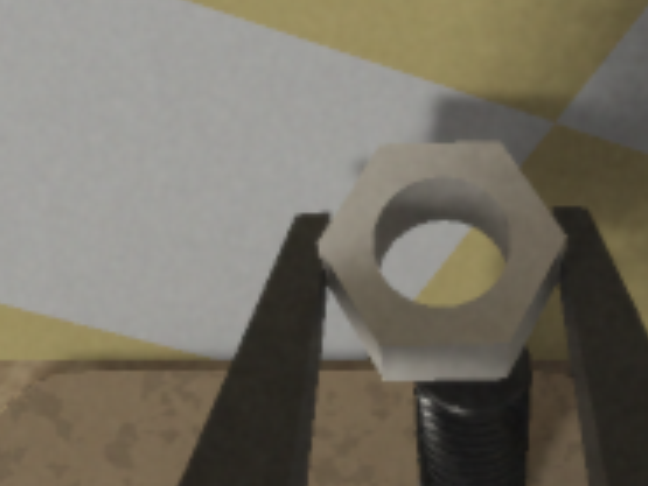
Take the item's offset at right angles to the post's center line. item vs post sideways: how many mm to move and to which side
3 mm, right
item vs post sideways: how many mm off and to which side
3 mm, left
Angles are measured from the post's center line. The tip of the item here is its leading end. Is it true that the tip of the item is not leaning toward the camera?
Yes
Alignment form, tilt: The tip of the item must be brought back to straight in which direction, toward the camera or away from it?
The tip must be brought back 15° toward the camera.
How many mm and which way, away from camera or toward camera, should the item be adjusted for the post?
2 mm toward the camera.
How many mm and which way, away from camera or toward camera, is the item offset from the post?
2 mm away from the camera.
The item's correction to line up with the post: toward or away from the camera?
Toward
